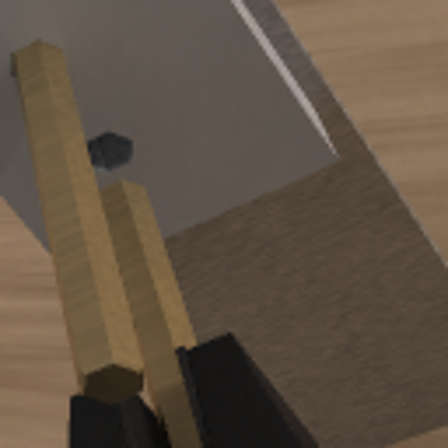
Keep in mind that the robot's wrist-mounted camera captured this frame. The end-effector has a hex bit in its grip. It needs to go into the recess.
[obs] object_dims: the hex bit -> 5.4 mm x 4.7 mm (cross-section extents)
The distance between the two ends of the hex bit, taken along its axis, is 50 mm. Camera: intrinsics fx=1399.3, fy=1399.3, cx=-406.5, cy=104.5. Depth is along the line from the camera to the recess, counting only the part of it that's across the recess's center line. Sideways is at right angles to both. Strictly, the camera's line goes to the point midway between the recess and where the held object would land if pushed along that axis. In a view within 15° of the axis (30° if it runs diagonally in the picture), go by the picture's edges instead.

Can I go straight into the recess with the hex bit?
Not yet. Swing the hex bit's rear end 4° to the near side, pivoting on its tip. Then push it straight in.
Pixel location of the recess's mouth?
[107, 152]
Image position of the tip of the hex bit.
[119, 196]
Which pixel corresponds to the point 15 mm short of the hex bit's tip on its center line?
[153, 307]
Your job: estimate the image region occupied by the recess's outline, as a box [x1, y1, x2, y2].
[82, 132, 132, 172]
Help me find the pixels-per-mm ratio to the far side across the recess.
7.3
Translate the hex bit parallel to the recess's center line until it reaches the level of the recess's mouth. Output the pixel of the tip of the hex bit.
[107, 152]
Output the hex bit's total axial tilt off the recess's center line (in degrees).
5
